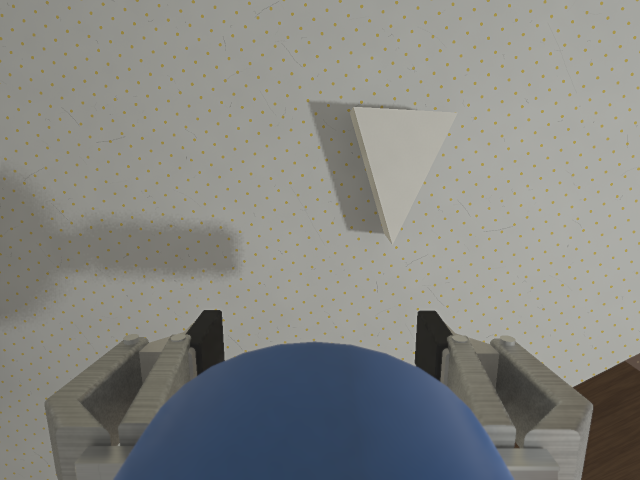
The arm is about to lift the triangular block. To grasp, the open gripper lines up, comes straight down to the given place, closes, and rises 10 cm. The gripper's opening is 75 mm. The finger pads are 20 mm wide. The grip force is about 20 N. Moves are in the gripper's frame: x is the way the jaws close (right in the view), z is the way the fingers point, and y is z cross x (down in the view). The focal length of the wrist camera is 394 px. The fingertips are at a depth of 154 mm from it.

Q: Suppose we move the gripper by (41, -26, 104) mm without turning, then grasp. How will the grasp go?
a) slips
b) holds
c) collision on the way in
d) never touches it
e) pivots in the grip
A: b

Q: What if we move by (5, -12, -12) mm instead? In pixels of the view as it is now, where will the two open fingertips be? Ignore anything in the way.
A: (226, 322) and (438, 322)

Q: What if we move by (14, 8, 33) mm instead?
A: (270, 321) and (428, 322)
